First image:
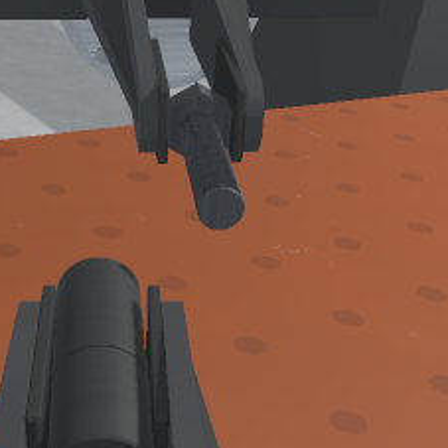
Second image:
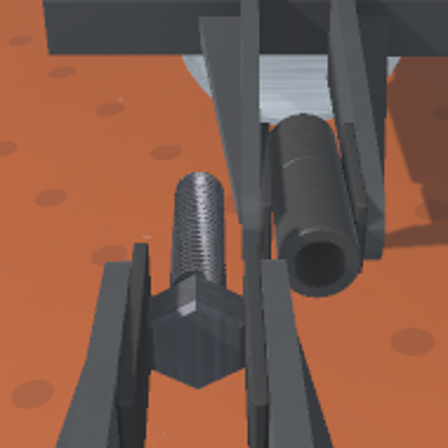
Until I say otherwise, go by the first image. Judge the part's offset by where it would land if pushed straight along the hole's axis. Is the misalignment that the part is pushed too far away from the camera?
No
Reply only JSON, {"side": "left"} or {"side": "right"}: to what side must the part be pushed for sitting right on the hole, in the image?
{"side": "left"}
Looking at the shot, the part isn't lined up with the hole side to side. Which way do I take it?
Left
